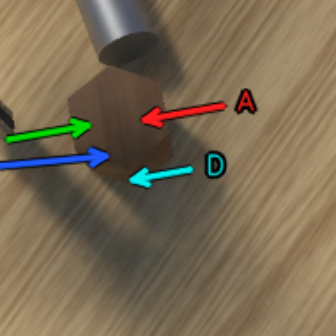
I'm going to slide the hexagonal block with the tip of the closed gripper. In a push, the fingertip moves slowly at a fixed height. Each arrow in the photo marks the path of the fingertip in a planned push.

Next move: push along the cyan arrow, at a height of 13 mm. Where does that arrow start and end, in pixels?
From (190, 169) to (133, 179)

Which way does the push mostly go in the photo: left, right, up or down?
left

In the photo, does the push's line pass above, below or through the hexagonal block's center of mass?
Below it

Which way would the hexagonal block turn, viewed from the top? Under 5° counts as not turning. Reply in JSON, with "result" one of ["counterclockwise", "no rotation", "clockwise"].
{"result": "clockwise"}
